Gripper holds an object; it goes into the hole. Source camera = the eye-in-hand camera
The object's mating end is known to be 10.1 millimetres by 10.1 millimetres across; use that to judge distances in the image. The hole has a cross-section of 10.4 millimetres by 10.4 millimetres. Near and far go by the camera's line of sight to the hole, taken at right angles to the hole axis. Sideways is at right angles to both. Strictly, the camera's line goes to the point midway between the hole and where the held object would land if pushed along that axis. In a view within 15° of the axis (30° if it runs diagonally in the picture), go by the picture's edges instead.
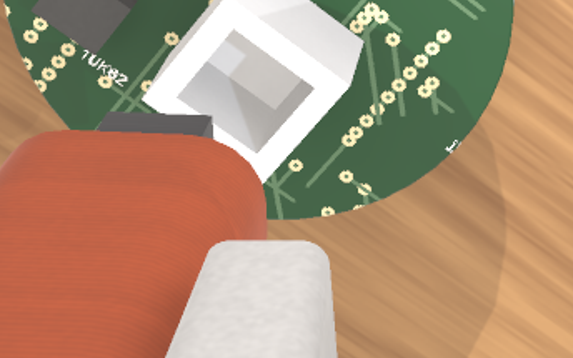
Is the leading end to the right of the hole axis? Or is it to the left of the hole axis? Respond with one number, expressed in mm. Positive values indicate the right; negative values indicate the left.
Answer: -4.3
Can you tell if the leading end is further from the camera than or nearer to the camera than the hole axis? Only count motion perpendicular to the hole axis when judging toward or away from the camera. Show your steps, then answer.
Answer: Leading end at x=165, y=156, hole at x=245, y=92
Gap along the axis ≈ 10.0 mm
Pushed straight in, it lands at x=189, y=110
Its miss has a component of 39.6 px further from the camera
Scale that way ≈ 8.3 px/mm
Offset = 39.6 / 8.3 = 4.8 mm
Final answer: further
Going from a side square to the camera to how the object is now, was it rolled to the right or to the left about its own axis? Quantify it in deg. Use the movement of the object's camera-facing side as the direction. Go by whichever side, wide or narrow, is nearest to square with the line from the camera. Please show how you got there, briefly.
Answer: Across its leading end, its midline runs from x=116, y=154 to x=213, y=158
Square to the camera, that would run from x=120, y=134 to x=209, y=177
So it's rolled about 28° to the left
Final answer: left, 28°
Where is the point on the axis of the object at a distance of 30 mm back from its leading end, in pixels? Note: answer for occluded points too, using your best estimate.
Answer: x=66, y=340
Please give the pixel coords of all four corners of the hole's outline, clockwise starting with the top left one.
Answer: x=233, y=28, x=315, y=88, x=256, y=154, x=176, y=97
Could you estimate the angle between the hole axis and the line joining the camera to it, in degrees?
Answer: 29°
